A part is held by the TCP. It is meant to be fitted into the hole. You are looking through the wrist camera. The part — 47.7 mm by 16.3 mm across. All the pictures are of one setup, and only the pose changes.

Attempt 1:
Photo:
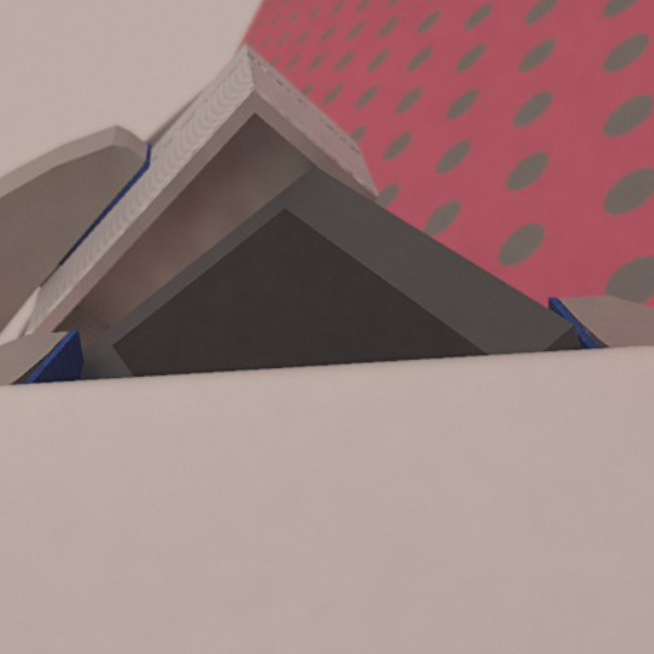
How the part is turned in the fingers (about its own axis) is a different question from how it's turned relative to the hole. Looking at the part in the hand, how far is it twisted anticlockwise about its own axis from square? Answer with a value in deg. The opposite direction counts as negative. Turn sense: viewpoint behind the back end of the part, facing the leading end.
21
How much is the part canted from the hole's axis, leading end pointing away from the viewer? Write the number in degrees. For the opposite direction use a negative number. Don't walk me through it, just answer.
3
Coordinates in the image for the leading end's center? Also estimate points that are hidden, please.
[211, 297]
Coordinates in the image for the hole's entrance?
[195, 270]
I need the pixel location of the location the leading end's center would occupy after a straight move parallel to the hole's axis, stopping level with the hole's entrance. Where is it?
[210, 258]

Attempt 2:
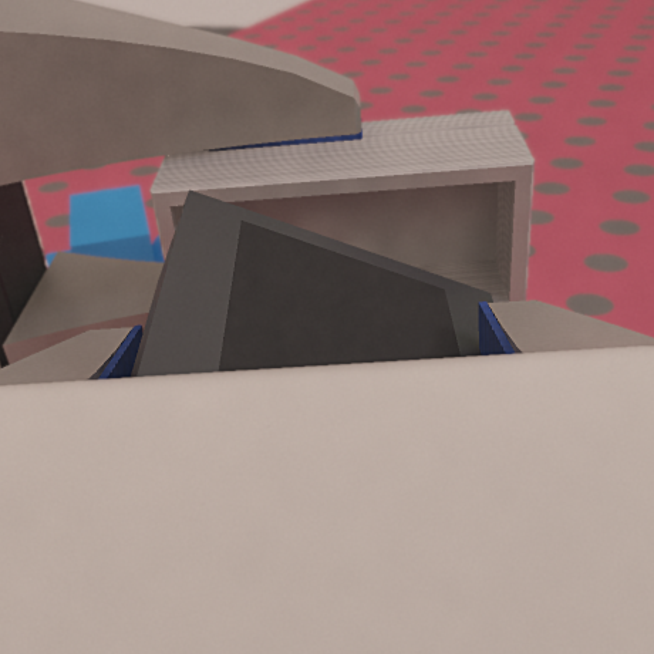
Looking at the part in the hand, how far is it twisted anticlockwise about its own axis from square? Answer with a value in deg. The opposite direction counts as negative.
-26
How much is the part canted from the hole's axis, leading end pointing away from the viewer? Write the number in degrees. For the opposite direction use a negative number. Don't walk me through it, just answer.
-1
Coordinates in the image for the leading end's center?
[323, 282]
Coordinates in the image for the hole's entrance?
[343, 255]
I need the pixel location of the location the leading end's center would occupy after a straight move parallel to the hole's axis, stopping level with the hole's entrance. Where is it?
[323, 256]

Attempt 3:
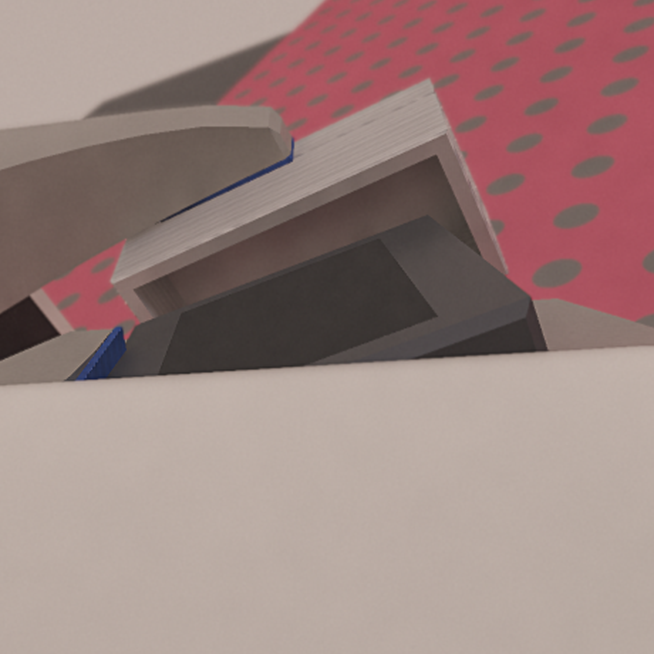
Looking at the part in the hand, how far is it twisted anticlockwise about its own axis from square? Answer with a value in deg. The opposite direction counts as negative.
16
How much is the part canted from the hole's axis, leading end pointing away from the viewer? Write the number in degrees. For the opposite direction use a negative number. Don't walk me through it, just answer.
19
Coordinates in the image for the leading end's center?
[297, 316]
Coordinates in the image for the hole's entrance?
[306, 279]
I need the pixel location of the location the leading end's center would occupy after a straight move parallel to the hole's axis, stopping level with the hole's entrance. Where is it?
[298, 291]

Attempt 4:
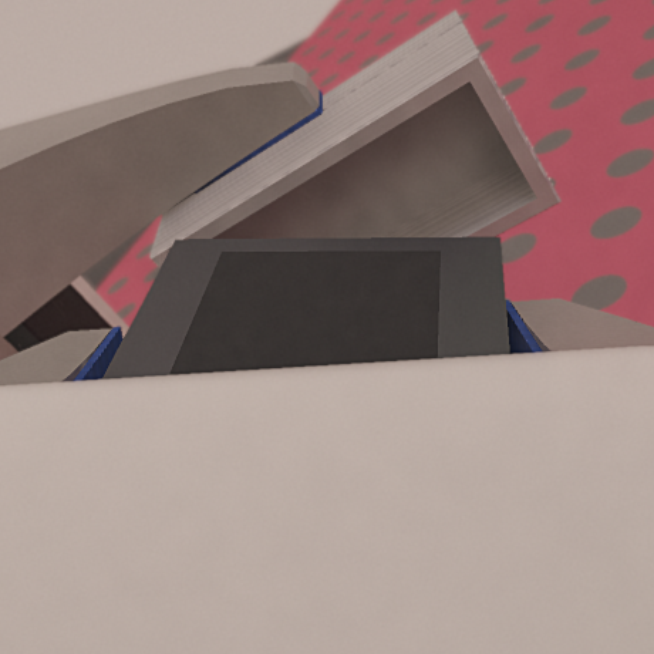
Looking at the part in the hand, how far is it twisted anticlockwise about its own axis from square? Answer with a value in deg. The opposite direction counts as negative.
0
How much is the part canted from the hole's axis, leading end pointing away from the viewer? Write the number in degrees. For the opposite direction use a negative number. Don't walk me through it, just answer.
-1
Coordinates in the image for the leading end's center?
[336, 280]
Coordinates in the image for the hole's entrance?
[348, 231]
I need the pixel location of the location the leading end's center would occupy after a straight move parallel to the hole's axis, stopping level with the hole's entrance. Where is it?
[335, 257]

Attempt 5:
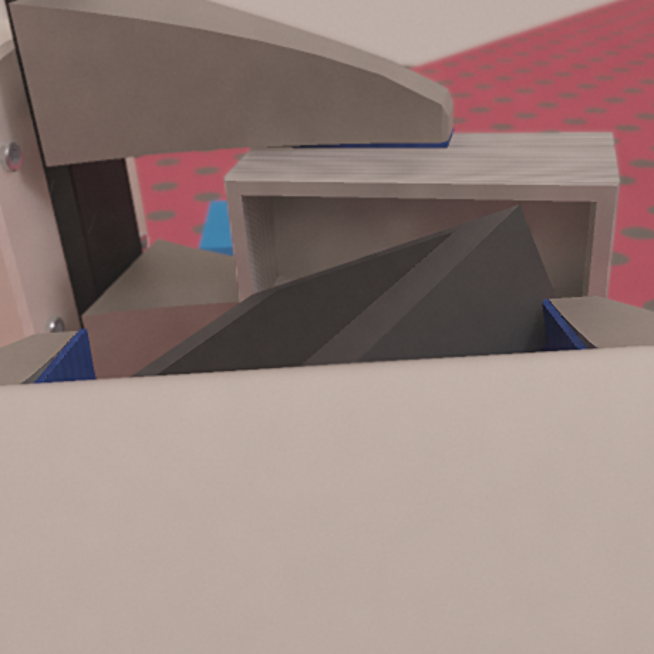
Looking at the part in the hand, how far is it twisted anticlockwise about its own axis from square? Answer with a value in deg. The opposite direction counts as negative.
22
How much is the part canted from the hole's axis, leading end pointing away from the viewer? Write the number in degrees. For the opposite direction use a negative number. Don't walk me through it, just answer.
1
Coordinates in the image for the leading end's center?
[395, 300]
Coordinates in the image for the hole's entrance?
[409, 263]
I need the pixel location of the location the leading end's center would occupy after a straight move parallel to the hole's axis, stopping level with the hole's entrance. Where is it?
[402, 279]
